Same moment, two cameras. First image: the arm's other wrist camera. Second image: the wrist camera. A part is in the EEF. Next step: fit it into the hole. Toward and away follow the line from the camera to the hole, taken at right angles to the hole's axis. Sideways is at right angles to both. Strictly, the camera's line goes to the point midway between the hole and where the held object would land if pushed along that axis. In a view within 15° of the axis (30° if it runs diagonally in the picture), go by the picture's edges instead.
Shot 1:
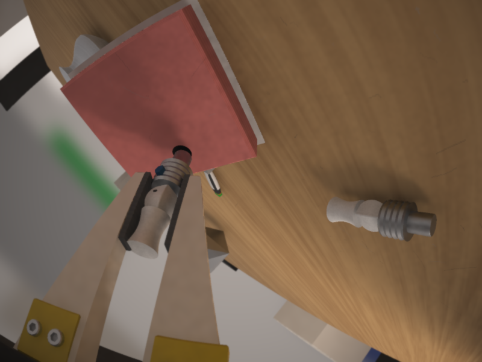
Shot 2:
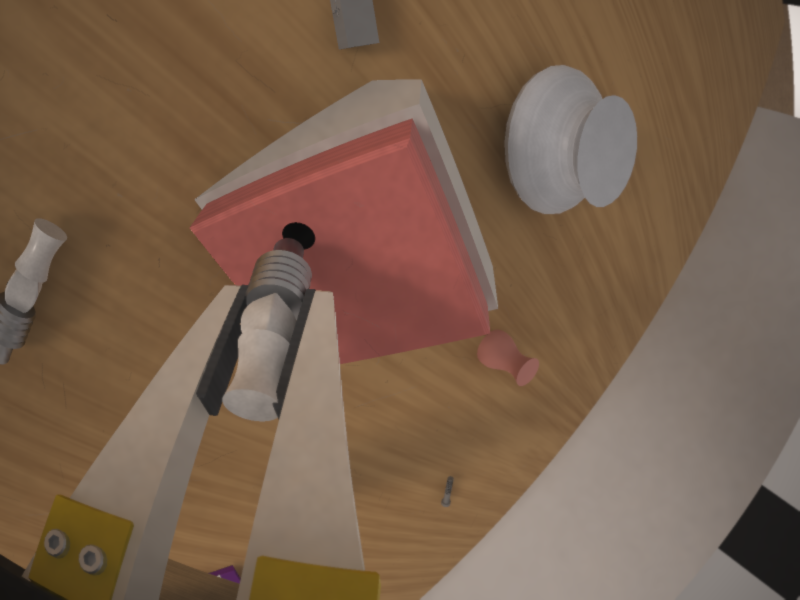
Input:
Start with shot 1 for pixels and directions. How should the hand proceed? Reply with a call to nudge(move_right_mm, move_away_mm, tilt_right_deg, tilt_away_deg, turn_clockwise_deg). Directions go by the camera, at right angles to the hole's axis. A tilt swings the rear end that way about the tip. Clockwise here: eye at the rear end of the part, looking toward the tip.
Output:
nudge(-1.0, 1.9, 5, -2, 0)
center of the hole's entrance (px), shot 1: x=182, y=153
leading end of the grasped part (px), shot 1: x=183, y=156
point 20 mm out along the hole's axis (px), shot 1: x=170, y=187
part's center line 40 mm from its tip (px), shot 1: x=146, y=239
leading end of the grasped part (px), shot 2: x=289, y=249
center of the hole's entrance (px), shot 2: x=298, y=236
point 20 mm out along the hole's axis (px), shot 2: x=276, y=292
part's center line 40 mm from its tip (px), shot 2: x=255, y=387
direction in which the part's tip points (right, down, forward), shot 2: [-0.01, -0.70, 0.72]
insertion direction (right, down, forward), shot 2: [0.08, -0.70, 0.71]
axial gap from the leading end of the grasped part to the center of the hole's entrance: 4 mm
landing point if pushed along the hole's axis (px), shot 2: x=293, y=240
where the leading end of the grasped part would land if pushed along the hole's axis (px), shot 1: x=185, y=150
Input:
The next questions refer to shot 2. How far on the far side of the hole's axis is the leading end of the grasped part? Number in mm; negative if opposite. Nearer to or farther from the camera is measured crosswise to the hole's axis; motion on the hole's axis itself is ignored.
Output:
2
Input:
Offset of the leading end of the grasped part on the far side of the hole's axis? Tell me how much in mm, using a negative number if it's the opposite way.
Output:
2
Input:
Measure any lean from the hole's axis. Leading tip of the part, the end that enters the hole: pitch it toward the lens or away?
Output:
Toward the lens
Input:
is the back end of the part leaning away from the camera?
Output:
no
